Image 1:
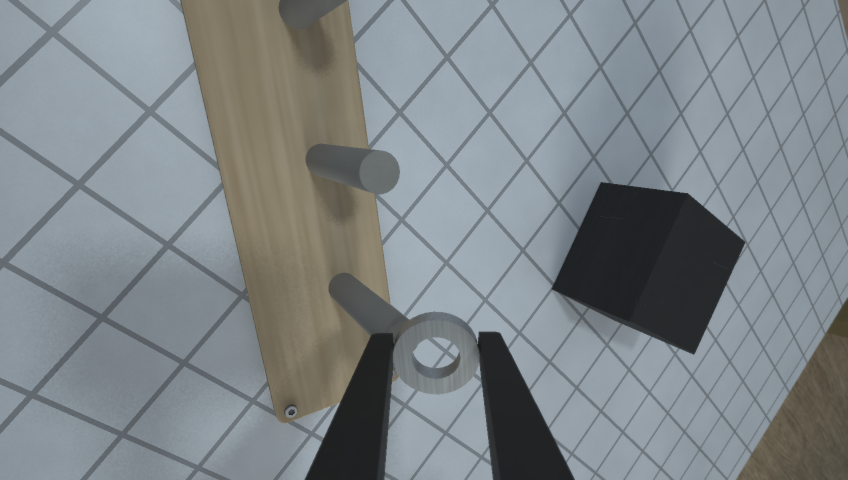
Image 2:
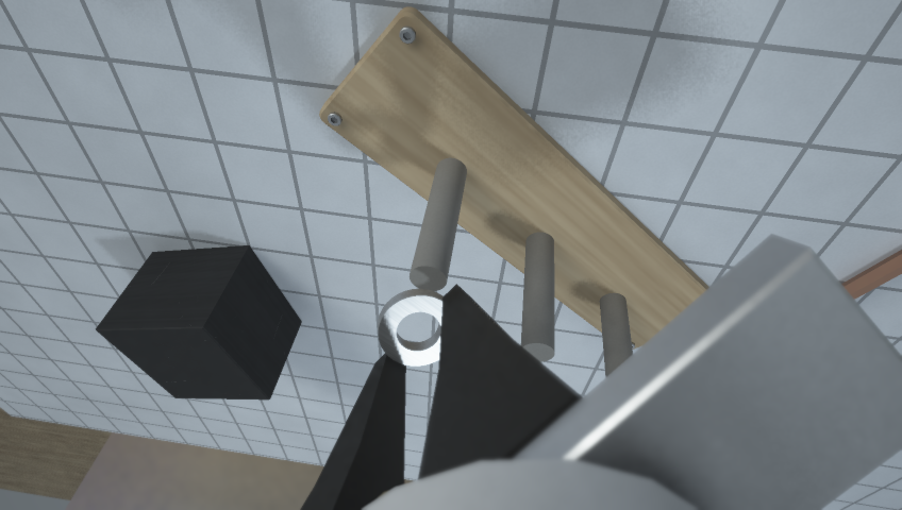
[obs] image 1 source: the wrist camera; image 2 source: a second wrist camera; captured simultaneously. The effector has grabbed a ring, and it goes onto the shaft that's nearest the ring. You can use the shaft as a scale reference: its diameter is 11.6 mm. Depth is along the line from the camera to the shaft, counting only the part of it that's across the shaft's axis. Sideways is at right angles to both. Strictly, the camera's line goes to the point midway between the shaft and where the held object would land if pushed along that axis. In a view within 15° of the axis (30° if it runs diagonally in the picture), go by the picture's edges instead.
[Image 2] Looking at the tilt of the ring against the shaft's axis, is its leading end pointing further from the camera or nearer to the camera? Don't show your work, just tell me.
further

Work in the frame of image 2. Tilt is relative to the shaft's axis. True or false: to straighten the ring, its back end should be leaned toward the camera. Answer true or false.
false

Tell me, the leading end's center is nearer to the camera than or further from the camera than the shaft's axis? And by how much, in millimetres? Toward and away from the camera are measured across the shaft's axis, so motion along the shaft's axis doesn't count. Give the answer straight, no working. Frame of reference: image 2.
further, 4 mm

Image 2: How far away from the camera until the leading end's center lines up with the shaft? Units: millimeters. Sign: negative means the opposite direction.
-4

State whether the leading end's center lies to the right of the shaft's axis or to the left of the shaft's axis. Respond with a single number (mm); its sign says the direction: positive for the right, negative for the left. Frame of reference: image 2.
0

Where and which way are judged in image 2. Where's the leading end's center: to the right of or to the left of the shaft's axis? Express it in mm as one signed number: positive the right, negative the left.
0

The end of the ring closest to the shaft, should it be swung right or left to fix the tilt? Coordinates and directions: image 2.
It should be swung right.
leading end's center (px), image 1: (435, 348)
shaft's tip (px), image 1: (402, 339)
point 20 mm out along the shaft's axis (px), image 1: (435, 369)
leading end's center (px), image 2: (417, 323)
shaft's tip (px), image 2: (428, 279)
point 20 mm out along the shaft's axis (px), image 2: (416, 333)
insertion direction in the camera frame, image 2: [0.13, -0.72, 0.68]
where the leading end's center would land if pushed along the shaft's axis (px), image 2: (425, 287)
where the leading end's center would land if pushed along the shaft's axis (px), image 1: (413, 329)
